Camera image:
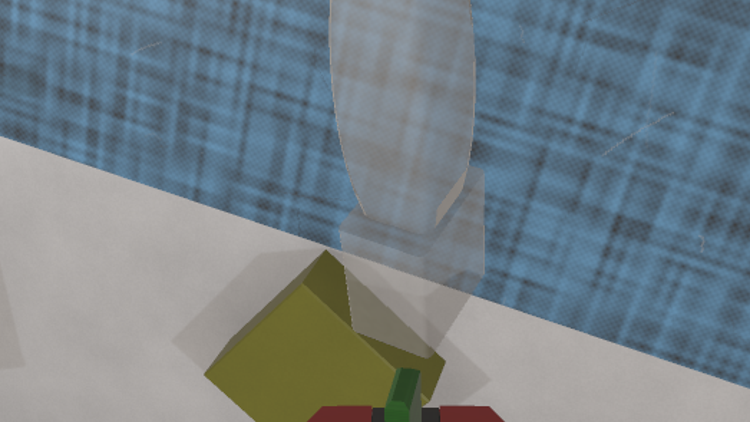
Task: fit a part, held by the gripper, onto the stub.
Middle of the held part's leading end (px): (420, 301)
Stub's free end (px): (402, 384)
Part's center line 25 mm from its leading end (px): (402, 43)
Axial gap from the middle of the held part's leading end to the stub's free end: 0.66 cm
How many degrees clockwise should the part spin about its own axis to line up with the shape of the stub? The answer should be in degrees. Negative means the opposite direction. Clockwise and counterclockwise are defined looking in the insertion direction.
-19
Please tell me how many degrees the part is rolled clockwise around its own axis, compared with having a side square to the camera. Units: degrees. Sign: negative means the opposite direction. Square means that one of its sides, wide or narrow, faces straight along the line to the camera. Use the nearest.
30
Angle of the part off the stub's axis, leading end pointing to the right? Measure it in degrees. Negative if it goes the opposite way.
2
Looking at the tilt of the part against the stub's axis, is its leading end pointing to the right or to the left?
Right
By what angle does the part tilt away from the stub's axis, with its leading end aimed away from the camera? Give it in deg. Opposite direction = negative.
15
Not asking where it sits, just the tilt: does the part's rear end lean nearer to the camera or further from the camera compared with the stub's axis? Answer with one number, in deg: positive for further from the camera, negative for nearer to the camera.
-15
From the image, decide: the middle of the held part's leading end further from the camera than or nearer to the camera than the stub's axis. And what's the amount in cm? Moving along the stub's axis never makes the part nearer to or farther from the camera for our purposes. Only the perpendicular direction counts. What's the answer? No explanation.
Further, 0.22 cm
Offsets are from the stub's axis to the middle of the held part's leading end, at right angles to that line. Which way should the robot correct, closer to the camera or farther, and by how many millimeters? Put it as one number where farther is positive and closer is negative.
-2.2 mm
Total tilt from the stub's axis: 15°
